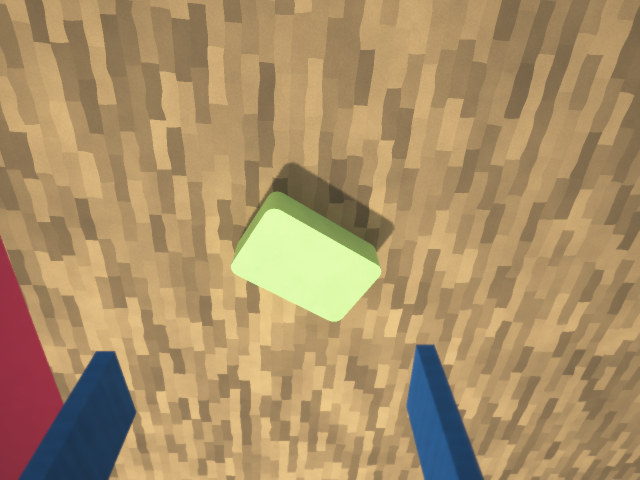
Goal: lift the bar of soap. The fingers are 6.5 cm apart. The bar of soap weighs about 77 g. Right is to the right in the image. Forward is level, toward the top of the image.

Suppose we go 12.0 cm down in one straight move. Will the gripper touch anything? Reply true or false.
false
